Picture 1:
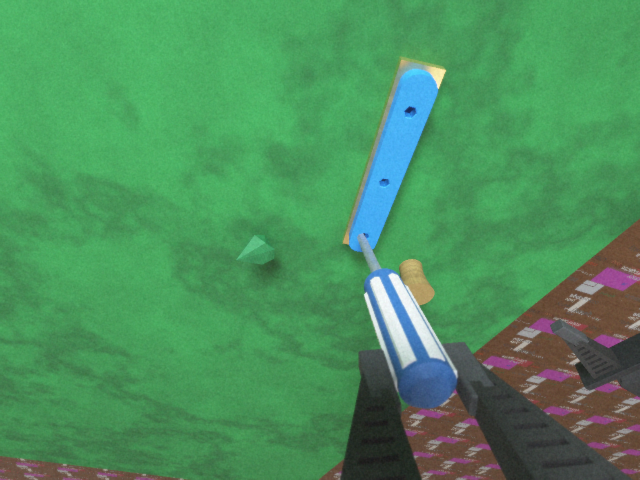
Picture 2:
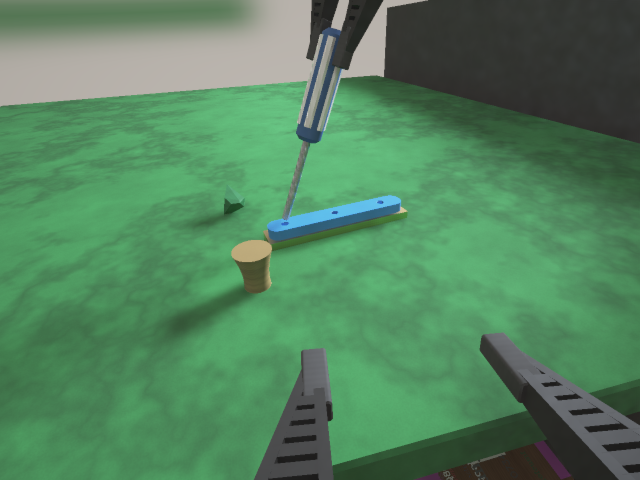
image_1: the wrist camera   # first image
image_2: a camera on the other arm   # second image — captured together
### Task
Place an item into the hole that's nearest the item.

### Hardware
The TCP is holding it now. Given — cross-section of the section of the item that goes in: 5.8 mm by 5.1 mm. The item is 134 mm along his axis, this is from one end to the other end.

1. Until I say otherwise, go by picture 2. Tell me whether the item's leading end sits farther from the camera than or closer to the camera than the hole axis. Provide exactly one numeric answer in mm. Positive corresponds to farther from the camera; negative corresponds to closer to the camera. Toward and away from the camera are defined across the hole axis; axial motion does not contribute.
3.1
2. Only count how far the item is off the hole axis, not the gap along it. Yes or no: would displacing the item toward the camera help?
Yes
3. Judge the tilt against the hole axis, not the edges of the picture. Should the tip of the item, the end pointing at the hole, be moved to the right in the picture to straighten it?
Yes
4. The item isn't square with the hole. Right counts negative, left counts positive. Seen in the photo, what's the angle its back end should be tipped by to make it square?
20°
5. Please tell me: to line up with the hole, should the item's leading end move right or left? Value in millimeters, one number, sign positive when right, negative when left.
-0.6
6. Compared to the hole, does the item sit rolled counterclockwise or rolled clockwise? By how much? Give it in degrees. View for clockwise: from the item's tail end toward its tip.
Unclear from this view: somewhere between 8° clockwise and 24° counterclockwise. I'd look again from closer, or from another side.
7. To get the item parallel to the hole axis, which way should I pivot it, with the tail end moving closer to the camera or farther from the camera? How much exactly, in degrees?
Closer, 4°
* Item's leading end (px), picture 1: [361, 237]
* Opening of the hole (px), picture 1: [364, 236]
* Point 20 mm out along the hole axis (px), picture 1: [366, 257]
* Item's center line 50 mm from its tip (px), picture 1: [376, 270]
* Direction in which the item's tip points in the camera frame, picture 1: [-0.06, -0.37, 0.93]
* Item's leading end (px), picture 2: [285, 219]
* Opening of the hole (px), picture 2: [285, 223]
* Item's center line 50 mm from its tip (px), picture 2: [302, 158]
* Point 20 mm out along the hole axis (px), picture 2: [282, 200]
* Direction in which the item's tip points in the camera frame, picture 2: [-0.29, 0.87, 0.40]
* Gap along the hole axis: 2.5 mm
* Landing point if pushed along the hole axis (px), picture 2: [285, 221]
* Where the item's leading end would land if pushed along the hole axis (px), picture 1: [360, 234]
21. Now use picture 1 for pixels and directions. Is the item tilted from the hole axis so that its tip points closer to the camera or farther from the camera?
Farther
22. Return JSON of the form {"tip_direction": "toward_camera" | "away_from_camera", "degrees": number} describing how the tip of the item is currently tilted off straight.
{"tip_direction": "away_from_camera", "degrees": 19}
